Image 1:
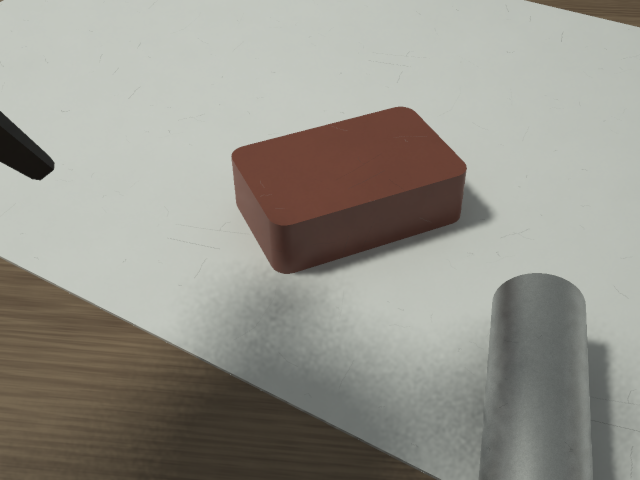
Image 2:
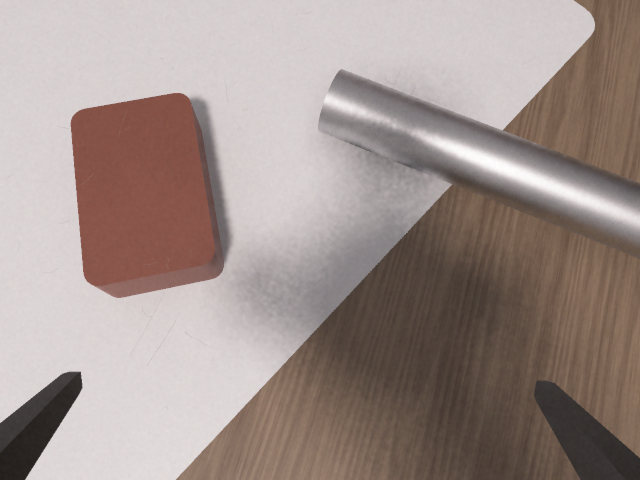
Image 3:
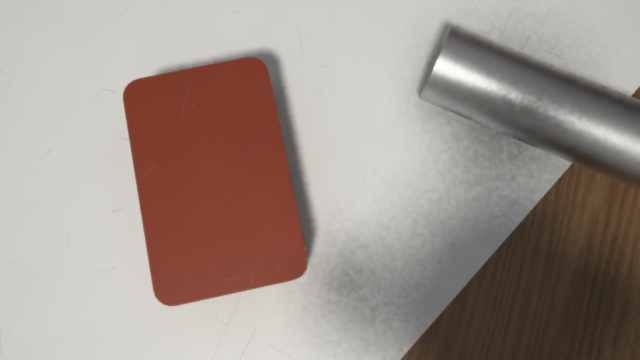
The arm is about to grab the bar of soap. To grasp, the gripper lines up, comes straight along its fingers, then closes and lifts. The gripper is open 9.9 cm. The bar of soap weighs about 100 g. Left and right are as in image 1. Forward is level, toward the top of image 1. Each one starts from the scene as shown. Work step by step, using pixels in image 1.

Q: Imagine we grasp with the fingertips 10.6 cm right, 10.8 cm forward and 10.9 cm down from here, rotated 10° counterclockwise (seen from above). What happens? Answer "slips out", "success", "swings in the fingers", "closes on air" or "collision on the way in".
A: Open fingertips: (372, 95) and (469, 219)
Their height above the table: 2.1 cm
Way in: clear.
The fingers overlap it by 0.8 cm from their tips.
Width at the pads: 5.7 cm
Once gripped, the pads press on it head-on.
Weight: about 100 g
Center of mass: (347, 184)
The pads can hold that.
Answer: success

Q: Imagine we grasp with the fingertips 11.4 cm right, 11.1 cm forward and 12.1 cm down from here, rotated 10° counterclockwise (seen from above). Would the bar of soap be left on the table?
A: Open fingertips: (388, 114) and (486, 238)
Their height above the table: 0.9 cm
Way in: clear.
The fingers overlap it by 2.3 cm from their tips.
Width at the pads: 5.7 cm
Once gripped, the pads press on it head-on.
Weight: about 100 g
Center of mass: (347, 184)
The pads can hold that.
Answer: No

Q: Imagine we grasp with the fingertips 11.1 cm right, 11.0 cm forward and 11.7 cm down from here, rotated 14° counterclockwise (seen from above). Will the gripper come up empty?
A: Open fingertips: (374, 109) and (487, 229)
Their height above the table: 1.3 cm
Way in: clear.
The fingers overlap it by 1.8 cm from their tips.
Width at the pads: 5.7 cm
Once gripped, the pads press on it head-on.
Weight: about 100 g
Center of mass: (347, 184)
The pads can hold that.
Answer: No.
